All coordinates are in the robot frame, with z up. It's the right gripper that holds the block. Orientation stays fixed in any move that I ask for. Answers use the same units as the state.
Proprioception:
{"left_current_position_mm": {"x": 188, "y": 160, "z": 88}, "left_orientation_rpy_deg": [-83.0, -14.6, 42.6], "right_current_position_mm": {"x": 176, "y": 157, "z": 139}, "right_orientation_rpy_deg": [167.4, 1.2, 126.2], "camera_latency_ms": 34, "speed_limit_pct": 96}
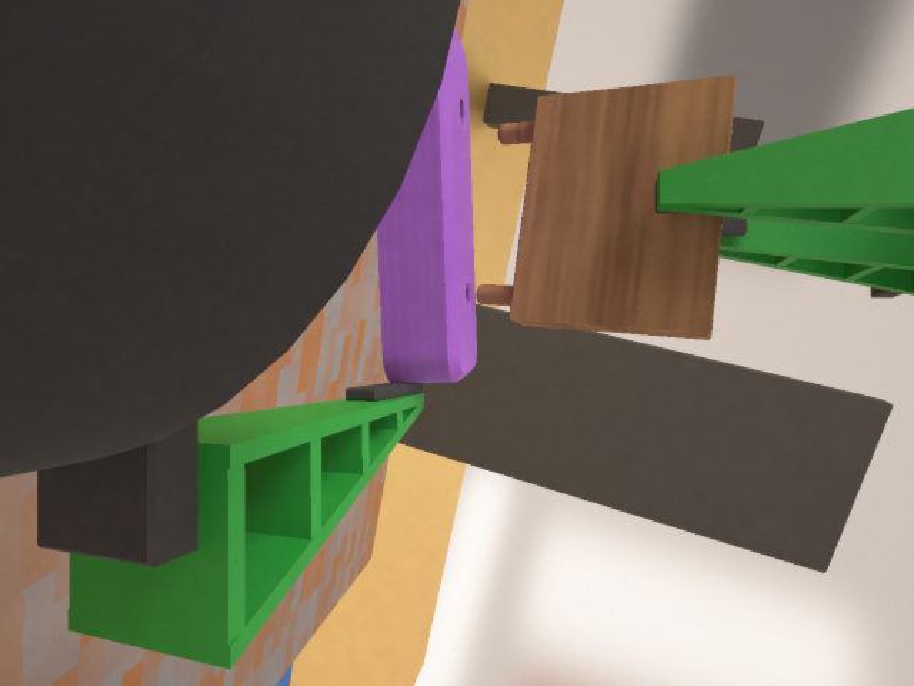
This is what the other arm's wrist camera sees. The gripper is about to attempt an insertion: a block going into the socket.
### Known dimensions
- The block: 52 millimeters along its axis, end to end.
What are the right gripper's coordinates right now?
{"x": 176, "y": 157, "z": 139}
